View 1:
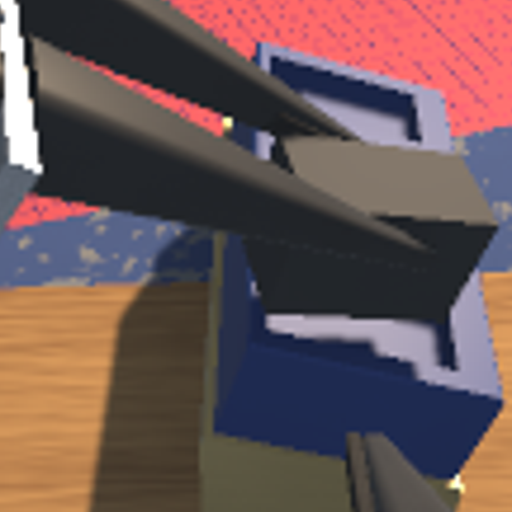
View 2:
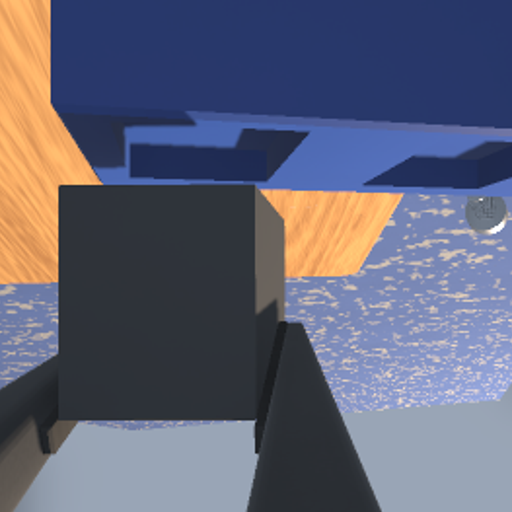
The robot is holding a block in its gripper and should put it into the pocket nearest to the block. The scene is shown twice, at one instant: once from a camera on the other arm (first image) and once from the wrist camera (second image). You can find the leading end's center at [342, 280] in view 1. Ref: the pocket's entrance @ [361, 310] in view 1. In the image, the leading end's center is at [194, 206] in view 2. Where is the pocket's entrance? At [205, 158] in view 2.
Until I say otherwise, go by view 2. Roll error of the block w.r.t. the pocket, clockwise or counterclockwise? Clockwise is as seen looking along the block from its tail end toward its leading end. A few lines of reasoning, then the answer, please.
Across its leading end, its midline runs from [115, 206] to [272, 205]
Matched to the pocket, that would run from [111, 204] to [272, 207]
So it's rolled about 14° counterclockwise
Answer: Counterclockwise

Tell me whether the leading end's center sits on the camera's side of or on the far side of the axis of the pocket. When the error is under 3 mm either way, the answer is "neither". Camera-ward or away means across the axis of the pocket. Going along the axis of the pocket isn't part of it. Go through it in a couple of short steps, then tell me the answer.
View 2: leading end at [194, 206], pocket at [205, 158]
View 1: leading end at [342, 280], pocket at [361, 310]
Let g be the gap along the axis, d the offset away from view 2's camera, and s the offset to the right in view 2
s ≈ -2.1 mm
In view 2 it looks 8.7 mm out along the axis: 0.98 g + 0.19 d = 8.7
In view 1 it looks -8.2 mm across the axis (right is positive): 0.93 d - 0.38 s = -8.2
Solving: g = 10.8 mm, d = -9.7 mm
Answer: Camera's side

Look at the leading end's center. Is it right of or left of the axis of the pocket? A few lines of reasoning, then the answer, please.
Leading end at [194, 206], pocket at [205, 158]
Gap along the axis ≈ 10.7 mm
Pushed straight in, it lands at [194, 148]
Its miss has a component of 11.0 px left
Scale that way ≈ 5.32 px/mm
Offset = 11.0 / 5.32 = 2.1 mm
Answer: Left
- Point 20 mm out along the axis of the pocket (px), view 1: [388, 257]
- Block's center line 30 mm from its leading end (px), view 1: [382, 193]
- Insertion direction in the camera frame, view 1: [-0.29, 0.68, 0.68]
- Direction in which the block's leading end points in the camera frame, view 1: [-0.29, 0.68, 0.68]
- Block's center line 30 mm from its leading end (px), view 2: [194, 369]
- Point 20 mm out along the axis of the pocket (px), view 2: [205, 258]
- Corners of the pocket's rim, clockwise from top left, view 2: [109, 121], [310, 131], [266, 182], [129, 177]
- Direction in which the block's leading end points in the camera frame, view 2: [-0.01, -1.00, 0.02]
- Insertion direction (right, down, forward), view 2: [-0.01, -1.00, 0.02]
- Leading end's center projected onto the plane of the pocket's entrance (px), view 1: [329, 309]
